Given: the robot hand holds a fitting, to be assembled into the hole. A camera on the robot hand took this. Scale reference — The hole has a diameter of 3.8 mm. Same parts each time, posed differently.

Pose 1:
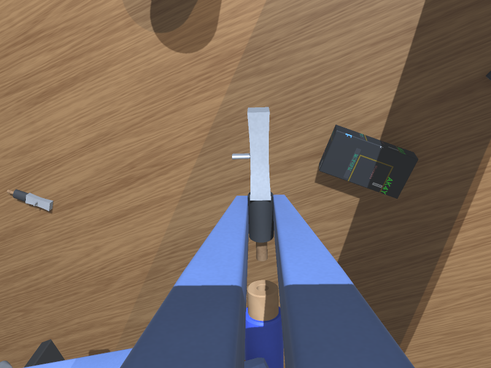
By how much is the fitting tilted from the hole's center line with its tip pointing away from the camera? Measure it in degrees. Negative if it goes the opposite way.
0

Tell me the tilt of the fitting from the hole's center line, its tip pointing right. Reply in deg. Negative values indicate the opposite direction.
0

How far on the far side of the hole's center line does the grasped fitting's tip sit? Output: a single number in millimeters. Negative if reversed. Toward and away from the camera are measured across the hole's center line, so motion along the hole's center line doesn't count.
0.0

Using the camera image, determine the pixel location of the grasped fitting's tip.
(262, 258)

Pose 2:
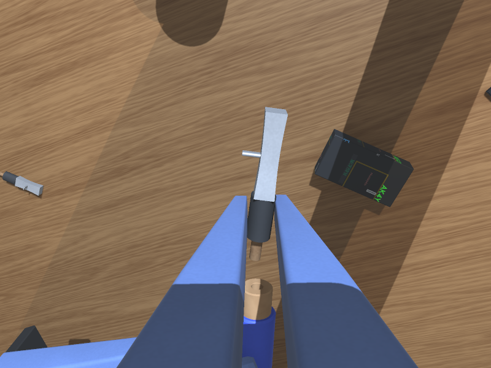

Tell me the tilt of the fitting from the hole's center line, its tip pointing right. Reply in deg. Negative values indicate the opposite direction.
-5

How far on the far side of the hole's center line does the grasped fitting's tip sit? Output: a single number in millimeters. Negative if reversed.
1.3

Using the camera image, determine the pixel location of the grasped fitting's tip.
(254, 258)

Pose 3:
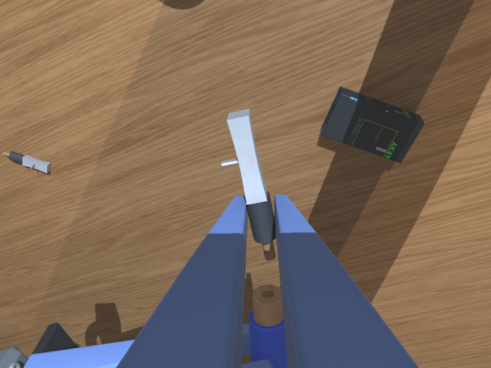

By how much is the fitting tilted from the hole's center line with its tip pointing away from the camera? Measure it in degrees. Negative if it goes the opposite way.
-5

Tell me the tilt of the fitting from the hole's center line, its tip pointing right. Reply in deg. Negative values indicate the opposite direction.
10

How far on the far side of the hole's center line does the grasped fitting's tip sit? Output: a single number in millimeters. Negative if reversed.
4.0

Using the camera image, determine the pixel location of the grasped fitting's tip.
(270, 257)
